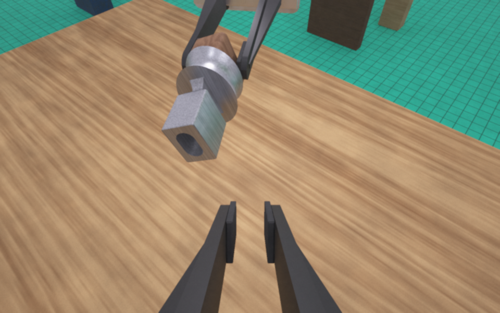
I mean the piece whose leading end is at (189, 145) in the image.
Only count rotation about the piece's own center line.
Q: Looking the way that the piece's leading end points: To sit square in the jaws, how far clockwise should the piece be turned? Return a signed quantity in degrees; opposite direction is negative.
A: -20
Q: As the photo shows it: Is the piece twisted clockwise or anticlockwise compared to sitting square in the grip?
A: anticlockwise
